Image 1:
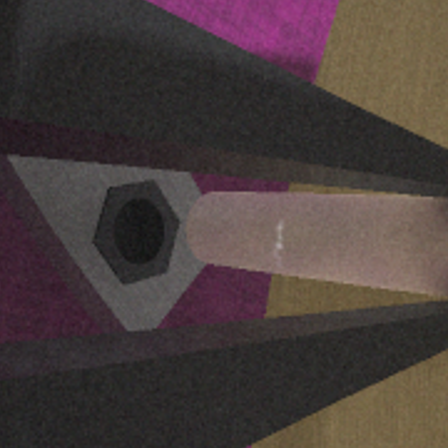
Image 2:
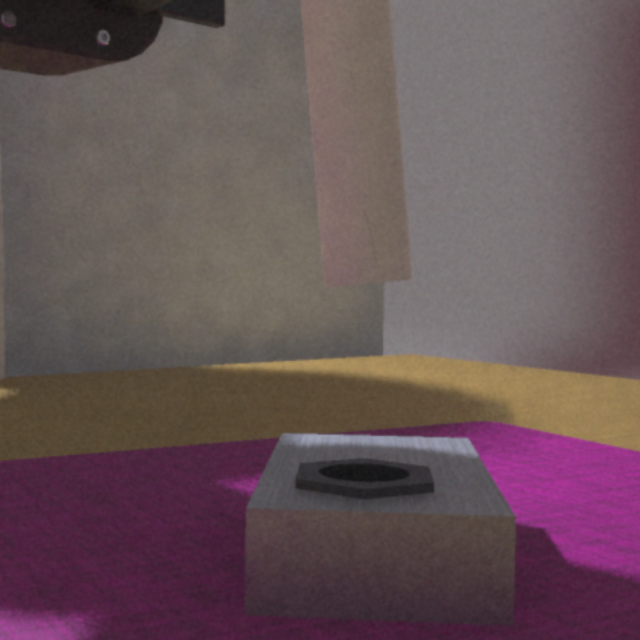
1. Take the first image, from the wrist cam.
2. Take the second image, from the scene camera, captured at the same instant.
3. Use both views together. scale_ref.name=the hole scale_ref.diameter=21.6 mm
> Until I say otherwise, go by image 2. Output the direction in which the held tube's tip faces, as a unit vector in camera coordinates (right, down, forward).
[0.09, 1.00, 0.04]

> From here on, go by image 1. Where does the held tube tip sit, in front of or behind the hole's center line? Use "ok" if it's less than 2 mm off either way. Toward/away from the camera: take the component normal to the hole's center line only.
ok

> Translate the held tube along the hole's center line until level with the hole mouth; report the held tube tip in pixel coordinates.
x=139, y=230

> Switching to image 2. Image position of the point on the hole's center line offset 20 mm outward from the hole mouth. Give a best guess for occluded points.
x=365, y=388

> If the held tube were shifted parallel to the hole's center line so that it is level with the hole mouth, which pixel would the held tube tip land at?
x=365, y=472

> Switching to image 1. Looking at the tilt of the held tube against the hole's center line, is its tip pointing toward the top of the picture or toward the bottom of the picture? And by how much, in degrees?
up, 3°

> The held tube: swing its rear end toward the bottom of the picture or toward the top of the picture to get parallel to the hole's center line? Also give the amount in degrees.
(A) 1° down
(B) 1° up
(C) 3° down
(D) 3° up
D

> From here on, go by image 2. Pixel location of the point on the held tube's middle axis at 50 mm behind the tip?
x=350, y=68

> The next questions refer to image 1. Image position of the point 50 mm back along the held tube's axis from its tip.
x=323, y=236

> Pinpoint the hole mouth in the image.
x=139, y=231

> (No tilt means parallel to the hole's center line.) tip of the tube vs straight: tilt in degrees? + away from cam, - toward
+5°

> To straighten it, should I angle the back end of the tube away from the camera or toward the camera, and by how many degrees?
Away from the camera, 5 degrees

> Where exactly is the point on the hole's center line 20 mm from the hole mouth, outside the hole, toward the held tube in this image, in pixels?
x=170, y=230

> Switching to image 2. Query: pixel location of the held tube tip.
x=368, y=283

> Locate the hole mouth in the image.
x=364, y=472

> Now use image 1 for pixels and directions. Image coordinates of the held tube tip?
x=214, y=227

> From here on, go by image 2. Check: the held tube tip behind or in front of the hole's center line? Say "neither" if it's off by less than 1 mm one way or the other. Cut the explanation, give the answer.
neither

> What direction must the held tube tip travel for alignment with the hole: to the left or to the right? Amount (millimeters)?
left, 0.2 mm

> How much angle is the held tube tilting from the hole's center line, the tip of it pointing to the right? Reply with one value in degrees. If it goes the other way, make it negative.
6
